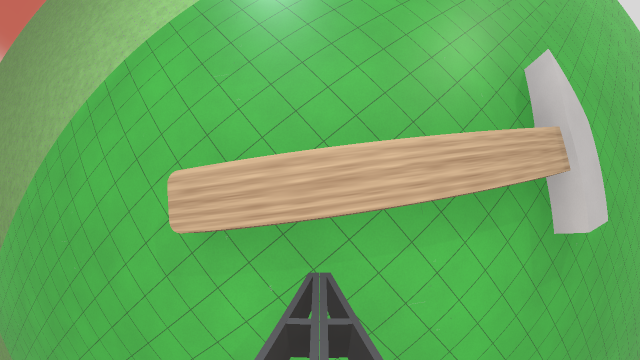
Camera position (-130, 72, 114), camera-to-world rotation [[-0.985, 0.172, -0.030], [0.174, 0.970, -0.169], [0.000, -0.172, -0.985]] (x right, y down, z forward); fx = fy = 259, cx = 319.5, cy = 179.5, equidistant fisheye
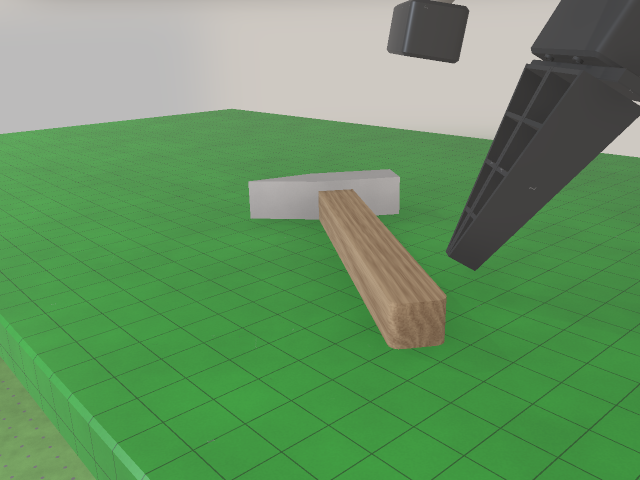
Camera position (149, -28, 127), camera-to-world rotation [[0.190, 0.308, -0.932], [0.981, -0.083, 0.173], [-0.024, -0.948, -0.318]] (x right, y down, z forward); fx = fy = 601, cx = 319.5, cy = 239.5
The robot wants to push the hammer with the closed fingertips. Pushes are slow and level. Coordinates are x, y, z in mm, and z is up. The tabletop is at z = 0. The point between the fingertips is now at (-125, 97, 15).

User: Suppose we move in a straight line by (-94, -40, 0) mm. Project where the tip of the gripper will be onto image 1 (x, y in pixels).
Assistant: (498, 151)

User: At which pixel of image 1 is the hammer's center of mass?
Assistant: (559, 156)

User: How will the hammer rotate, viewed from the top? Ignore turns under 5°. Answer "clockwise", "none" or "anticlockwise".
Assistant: clockwise

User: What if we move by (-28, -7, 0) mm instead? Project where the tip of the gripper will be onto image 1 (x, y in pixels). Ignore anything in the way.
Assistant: (387, 256)

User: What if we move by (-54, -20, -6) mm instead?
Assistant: (435, 212)

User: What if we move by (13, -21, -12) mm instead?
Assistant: (282, 239)

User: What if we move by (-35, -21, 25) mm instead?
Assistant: (421, 214)
